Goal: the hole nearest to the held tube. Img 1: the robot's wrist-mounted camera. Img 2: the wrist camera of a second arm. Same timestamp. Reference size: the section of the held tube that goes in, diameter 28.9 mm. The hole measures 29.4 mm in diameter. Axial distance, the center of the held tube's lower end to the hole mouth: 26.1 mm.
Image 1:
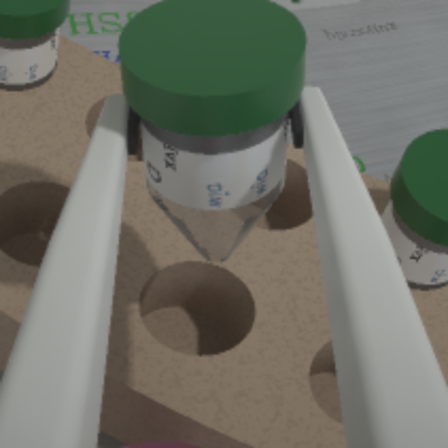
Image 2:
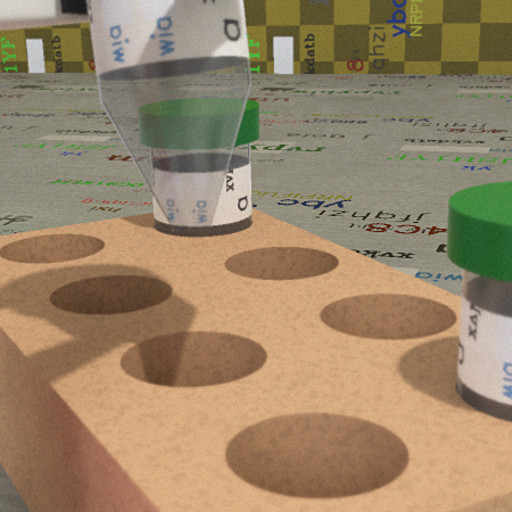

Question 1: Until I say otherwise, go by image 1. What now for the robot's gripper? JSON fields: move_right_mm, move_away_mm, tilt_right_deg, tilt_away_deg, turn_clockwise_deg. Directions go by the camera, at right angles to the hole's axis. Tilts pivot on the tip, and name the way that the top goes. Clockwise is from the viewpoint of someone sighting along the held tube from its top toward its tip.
{"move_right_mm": 0.5, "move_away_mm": -1.4, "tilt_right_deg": 12, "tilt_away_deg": -4, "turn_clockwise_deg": 0}
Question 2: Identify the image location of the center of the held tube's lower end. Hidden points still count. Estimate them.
(216, 251)
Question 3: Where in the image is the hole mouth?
(197, 307)
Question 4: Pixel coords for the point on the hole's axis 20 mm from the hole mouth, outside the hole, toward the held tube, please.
(212, 269)
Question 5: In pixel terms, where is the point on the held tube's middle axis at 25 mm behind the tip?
(215, 178)
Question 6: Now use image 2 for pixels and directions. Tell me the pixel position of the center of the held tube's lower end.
(192, 229)
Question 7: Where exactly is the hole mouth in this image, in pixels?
(193, 357)
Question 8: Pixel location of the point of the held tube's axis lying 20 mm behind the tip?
(179, 124)
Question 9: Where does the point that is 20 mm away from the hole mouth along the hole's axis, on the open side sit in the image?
(189, 261)
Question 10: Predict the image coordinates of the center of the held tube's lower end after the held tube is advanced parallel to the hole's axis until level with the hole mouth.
(197, 354)
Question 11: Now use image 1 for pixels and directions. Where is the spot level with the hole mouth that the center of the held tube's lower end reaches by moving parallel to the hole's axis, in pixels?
(197, 302)
